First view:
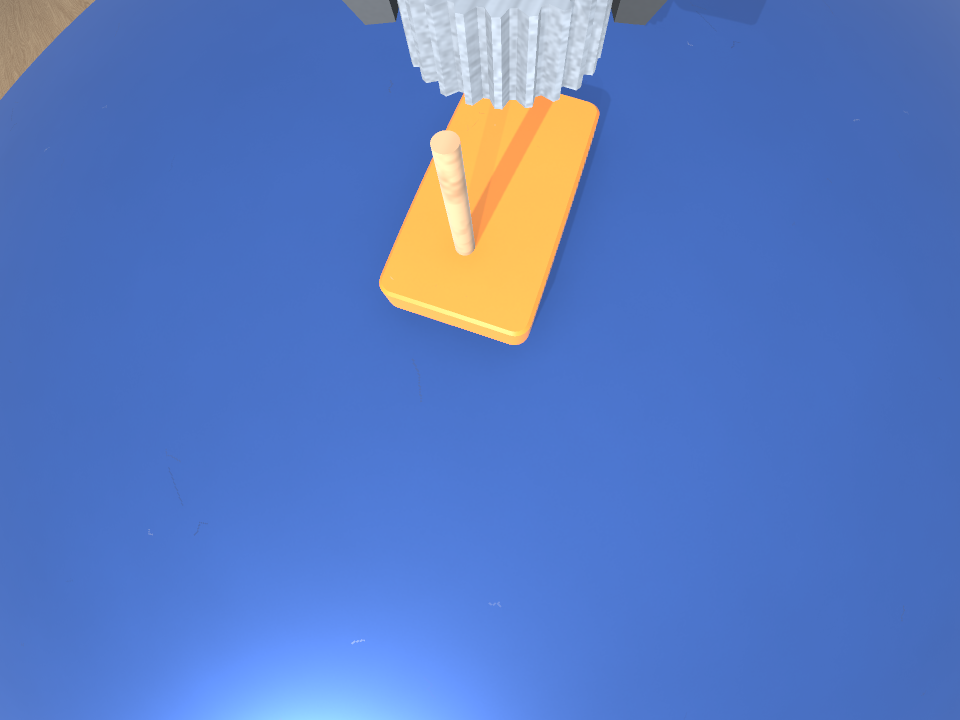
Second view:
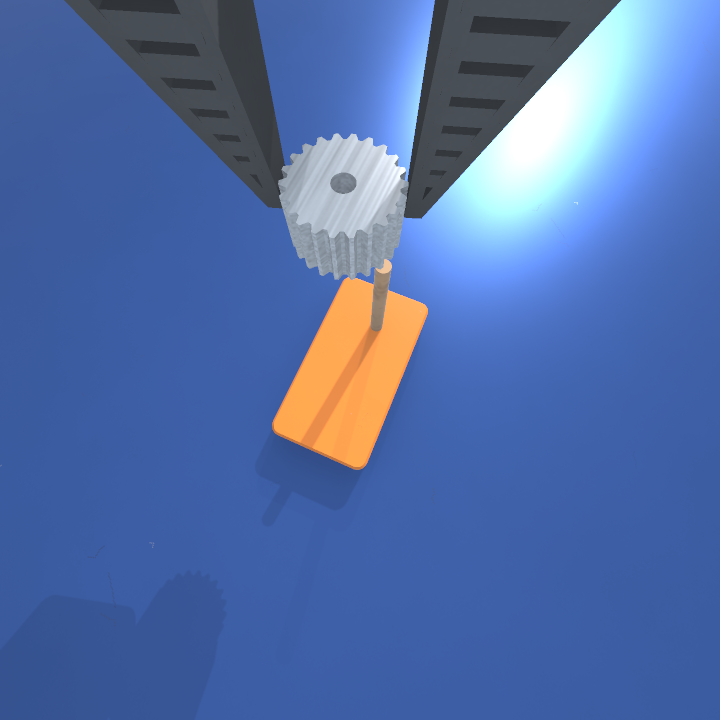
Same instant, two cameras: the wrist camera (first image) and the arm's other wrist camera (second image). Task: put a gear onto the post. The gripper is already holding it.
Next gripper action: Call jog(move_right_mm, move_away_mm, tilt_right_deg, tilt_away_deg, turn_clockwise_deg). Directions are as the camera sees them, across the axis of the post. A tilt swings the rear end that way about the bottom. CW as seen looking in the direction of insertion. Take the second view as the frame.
jog(11.1, 3.9, 0, 0, 0)
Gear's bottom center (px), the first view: [505, 38]
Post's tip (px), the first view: [445, 142]
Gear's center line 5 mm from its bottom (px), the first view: [504, 14]
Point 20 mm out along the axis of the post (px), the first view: [430, 68]
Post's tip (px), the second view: [383, 266]
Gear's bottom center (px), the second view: [346, 232]
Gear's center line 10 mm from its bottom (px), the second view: [344, 204]
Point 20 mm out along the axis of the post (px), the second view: [388, 225]
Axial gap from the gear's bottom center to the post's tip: 21.6 mm
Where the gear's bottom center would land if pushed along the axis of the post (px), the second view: [348, 275]
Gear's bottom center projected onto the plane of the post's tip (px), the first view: [505, 122]
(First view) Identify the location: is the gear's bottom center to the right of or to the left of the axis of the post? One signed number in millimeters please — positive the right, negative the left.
+11.3
